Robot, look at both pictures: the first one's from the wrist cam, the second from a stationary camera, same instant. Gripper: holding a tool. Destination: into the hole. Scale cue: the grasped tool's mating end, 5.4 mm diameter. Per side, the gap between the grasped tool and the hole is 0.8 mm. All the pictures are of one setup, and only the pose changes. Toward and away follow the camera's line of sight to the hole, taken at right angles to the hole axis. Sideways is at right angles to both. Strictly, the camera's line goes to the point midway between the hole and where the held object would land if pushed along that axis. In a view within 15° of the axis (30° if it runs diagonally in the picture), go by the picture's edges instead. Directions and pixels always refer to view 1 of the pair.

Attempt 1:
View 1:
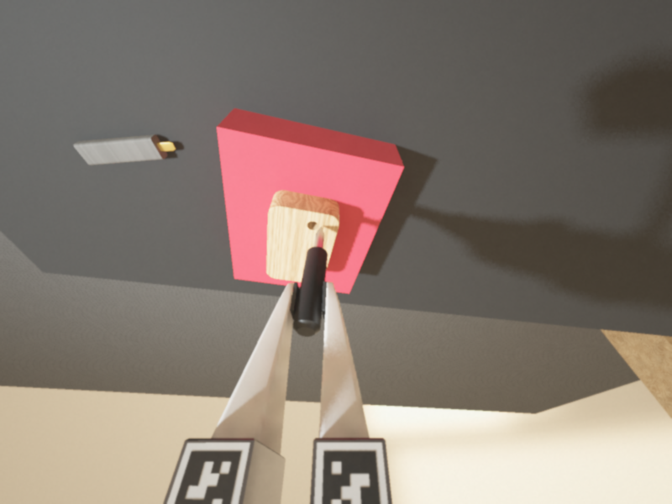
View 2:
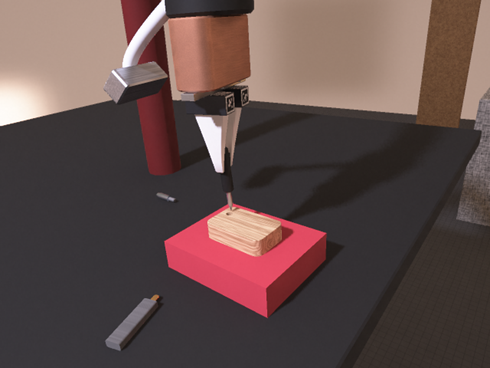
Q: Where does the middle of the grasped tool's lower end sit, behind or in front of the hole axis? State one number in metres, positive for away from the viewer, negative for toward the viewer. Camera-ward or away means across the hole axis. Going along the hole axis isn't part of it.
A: -0.001
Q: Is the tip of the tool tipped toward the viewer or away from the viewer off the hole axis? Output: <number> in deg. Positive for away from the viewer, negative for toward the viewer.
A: +2
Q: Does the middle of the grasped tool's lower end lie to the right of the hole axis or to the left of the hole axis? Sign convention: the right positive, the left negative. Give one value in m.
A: +0.005
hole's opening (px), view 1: (312, 225)

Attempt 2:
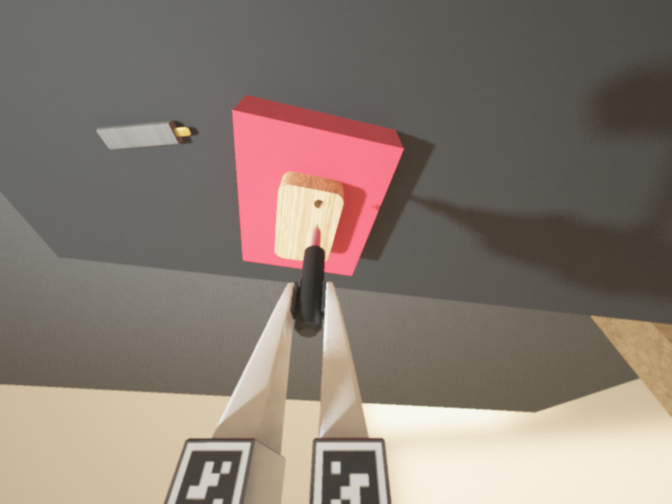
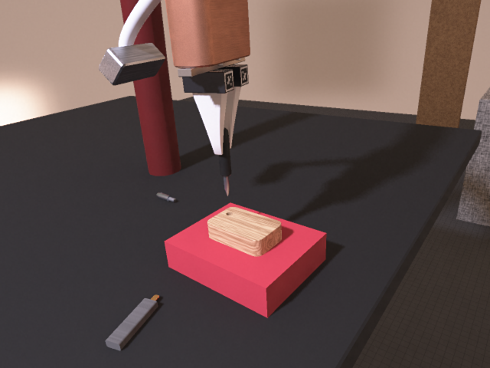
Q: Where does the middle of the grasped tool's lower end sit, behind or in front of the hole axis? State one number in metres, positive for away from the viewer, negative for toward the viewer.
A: 0.000
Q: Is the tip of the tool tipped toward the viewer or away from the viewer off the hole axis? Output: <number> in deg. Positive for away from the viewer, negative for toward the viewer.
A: 0
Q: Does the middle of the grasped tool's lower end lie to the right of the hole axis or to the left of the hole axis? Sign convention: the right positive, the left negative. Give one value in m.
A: 0.000
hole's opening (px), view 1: (319, 204)

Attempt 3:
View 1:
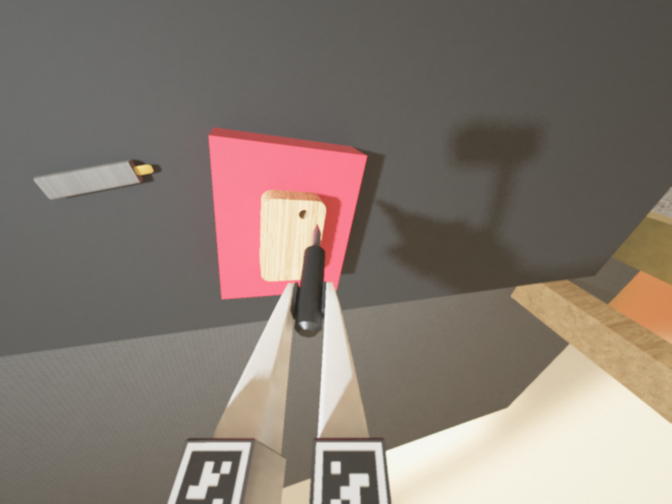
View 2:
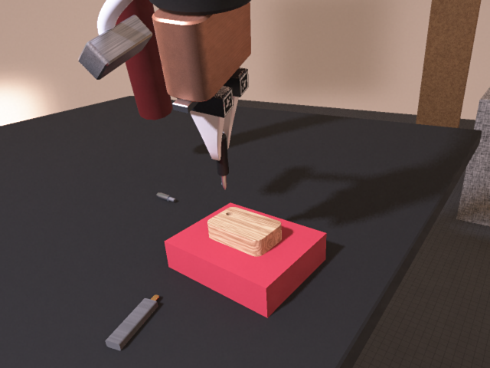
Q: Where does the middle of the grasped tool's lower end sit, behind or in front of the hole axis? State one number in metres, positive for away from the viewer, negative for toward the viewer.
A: -0.003
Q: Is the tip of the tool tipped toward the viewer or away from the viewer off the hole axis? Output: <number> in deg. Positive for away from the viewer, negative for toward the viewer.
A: -4
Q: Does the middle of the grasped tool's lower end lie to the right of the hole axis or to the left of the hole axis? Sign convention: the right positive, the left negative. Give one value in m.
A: +0.005
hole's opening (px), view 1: (303, 214)

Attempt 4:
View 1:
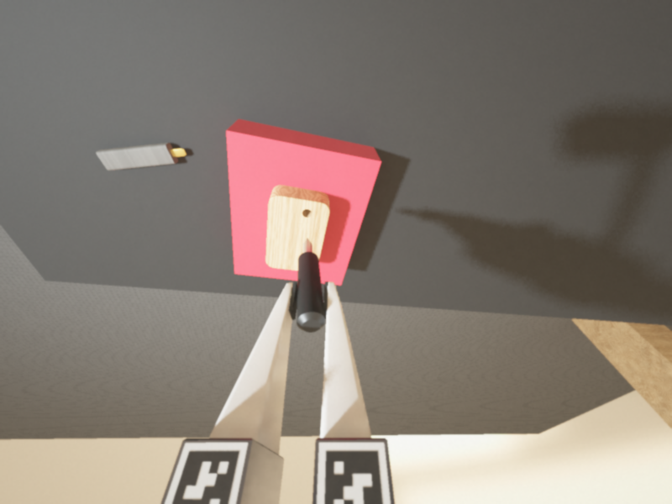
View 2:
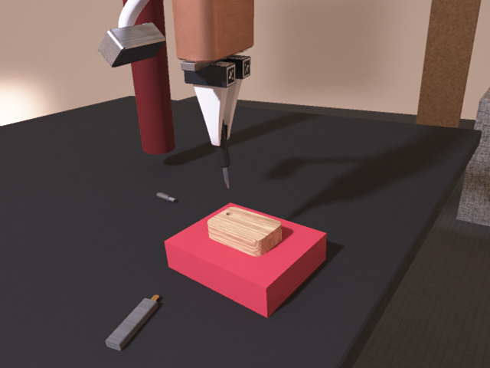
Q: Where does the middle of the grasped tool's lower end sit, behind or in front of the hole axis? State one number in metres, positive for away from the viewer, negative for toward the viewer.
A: 0.000
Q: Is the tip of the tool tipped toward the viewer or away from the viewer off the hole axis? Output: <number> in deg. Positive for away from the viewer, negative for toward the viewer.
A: +7
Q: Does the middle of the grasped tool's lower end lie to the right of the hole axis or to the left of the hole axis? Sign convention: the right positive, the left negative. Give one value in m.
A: +0.001
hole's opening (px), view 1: (307, 213)

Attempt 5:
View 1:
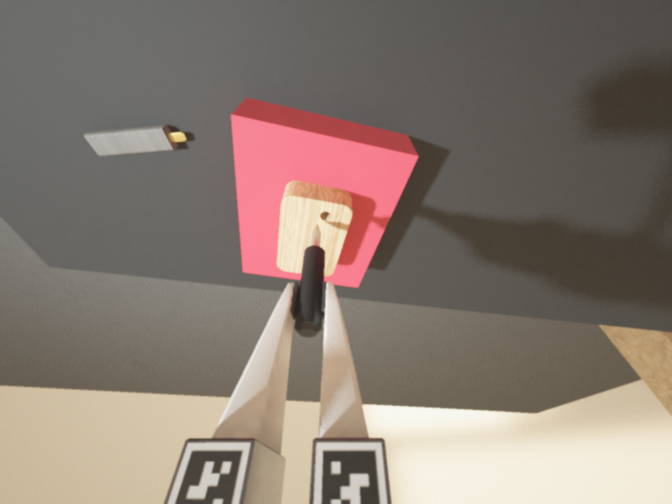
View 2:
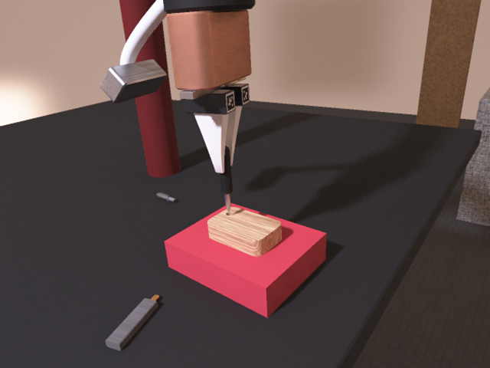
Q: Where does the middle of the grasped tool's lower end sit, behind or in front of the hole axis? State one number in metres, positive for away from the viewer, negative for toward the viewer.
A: +0.003
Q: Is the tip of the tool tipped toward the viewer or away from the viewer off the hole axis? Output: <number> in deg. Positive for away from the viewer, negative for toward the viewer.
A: 0
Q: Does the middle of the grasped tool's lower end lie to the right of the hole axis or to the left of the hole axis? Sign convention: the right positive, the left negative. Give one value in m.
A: -0.005
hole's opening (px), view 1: (325, 216)
